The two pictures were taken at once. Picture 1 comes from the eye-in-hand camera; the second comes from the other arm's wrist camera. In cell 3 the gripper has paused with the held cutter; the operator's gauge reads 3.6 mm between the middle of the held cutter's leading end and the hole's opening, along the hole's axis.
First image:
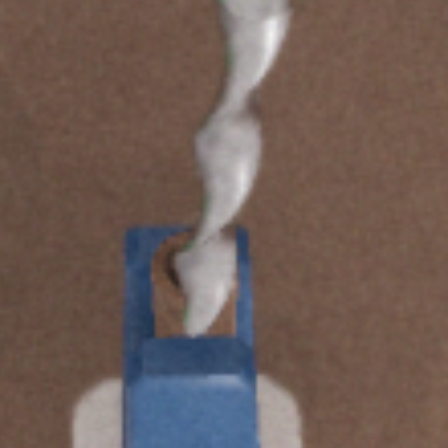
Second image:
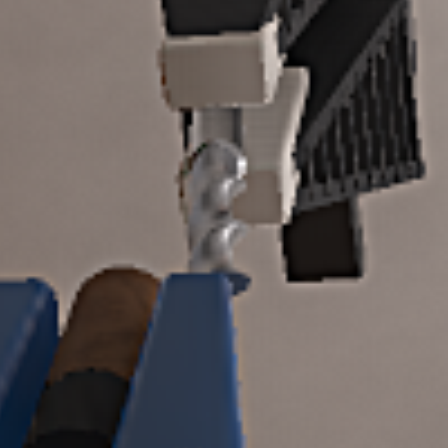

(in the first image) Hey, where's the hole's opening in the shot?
x=194, y=265

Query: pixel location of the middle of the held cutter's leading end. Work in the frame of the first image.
x=195, y=312

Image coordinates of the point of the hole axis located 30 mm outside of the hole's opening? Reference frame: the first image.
x=192, y=32

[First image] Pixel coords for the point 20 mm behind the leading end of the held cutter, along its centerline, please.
x=224, y=151

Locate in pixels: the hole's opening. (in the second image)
x=125, y=311

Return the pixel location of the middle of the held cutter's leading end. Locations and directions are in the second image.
x=217, y=285

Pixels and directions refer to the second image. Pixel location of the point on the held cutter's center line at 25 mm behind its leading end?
x=217, y=195

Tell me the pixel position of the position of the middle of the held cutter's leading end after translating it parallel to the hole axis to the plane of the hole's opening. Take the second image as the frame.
x=213, y=306

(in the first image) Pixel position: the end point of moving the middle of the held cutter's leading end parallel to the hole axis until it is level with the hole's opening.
x=195, y=333

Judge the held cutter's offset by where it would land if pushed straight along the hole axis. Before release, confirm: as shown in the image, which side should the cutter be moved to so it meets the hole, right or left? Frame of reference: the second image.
Left

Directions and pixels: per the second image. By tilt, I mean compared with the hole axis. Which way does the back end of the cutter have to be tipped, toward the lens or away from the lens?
Toward the lens

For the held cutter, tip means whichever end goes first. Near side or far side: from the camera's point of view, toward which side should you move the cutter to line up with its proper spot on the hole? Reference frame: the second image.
Far side

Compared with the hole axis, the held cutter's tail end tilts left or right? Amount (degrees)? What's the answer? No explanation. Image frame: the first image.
7 degrees right

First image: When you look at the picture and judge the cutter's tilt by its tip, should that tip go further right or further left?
The tip should go further right.
